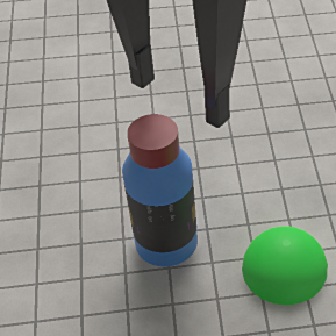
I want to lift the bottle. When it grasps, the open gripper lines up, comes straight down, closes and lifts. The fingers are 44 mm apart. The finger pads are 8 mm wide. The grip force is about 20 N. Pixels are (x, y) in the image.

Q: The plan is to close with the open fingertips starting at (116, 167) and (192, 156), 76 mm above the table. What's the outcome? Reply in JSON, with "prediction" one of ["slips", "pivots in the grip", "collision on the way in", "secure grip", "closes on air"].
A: {"prediction": "secure grip"}
